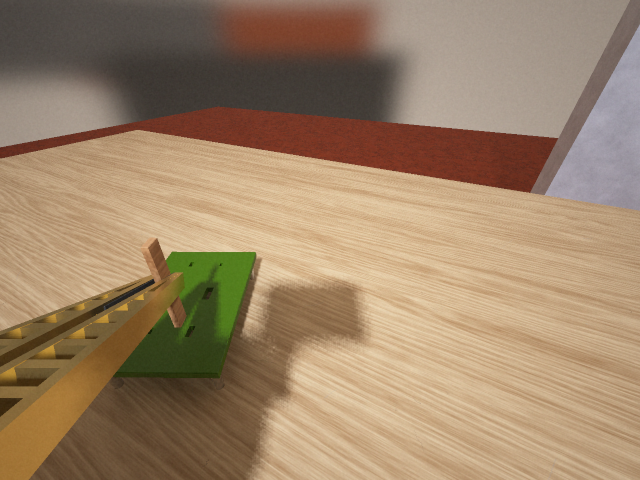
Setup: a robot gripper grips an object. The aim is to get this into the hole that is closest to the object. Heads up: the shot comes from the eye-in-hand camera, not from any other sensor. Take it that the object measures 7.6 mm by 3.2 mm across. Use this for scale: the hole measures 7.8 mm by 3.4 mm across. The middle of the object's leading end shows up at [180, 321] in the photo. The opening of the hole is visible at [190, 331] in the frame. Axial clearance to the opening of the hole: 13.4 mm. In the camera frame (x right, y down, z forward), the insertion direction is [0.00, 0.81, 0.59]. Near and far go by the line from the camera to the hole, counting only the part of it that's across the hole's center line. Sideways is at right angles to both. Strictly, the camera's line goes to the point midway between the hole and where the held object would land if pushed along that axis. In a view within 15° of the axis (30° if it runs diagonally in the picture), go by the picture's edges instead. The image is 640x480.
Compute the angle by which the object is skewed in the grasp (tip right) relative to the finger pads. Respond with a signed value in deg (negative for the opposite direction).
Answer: -2

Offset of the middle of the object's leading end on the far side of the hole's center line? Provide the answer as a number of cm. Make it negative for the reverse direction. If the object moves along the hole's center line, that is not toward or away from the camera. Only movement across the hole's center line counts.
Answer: -0.31

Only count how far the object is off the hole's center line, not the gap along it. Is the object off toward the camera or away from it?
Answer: toward

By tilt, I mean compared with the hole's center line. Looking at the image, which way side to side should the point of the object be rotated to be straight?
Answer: Right

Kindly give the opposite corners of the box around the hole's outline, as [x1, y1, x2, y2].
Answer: [184, 325, 195, 337]

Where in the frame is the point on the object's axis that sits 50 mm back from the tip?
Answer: [149, 245]

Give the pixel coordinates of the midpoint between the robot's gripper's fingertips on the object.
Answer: [171, 280]

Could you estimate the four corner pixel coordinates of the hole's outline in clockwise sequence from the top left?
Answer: [189, 325], [195, 325], [190, 337], [184, 337]

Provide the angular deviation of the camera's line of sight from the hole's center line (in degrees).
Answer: 43°

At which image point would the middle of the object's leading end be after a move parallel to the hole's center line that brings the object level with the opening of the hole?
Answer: [187, 337]

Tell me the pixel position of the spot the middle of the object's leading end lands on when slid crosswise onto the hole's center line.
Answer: [183, 316]
